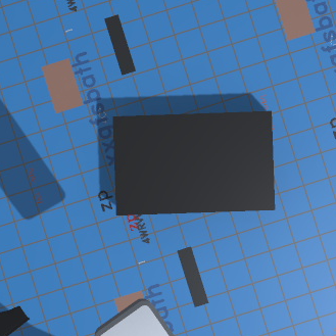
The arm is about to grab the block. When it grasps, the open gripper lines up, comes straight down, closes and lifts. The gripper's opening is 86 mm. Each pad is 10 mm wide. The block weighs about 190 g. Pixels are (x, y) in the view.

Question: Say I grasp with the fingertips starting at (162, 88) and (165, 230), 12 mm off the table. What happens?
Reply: It's held firmly, and lifts cleanly.
